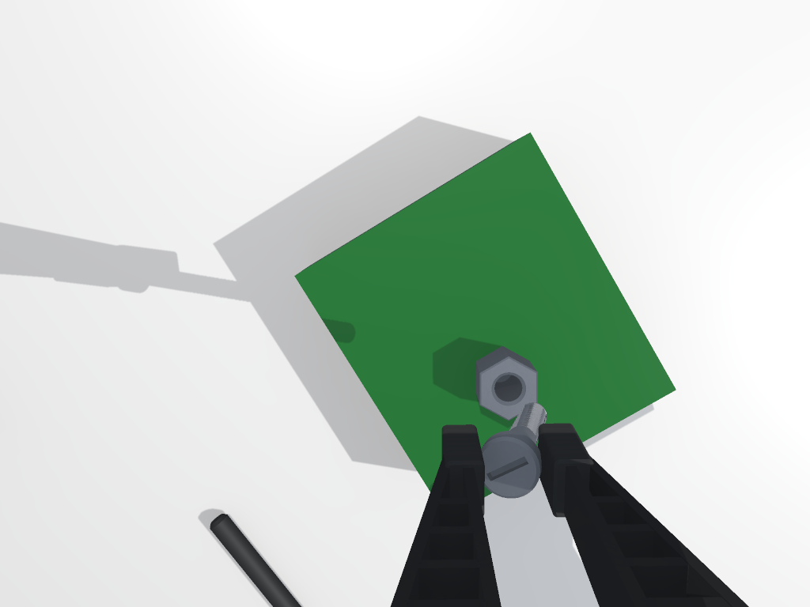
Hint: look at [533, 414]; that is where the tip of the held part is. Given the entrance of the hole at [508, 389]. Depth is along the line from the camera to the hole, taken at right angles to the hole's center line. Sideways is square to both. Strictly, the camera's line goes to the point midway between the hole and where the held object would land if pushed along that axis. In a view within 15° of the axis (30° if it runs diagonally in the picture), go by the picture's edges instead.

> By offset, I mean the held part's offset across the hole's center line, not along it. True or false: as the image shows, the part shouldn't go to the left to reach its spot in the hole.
False
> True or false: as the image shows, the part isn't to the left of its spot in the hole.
True
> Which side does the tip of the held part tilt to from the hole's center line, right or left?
Right
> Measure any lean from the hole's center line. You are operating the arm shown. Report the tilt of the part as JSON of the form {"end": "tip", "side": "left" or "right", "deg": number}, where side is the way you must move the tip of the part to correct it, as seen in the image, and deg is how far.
{"end": "tip", "side": "left", "deg": 14.7}
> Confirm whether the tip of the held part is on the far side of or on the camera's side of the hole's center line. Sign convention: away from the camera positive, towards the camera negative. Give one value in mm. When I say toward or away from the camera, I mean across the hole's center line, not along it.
-2.5
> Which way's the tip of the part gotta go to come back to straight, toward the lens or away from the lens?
Toward
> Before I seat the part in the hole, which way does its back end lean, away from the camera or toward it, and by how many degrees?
Toward the camera, by 8.7 degrees.
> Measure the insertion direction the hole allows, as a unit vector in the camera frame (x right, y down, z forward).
[0.01, -0.15, 0.99]
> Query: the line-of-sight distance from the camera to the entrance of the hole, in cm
19.7 cm
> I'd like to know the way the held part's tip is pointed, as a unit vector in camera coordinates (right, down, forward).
[0.30, -0.13, 0.94]
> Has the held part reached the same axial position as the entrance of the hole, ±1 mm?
No
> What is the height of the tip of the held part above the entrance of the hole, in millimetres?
33.6
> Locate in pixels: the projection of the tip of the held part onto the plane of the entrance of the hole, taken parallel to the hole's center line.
[513, 377]
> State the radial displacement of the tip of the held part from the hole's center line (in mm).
3.5
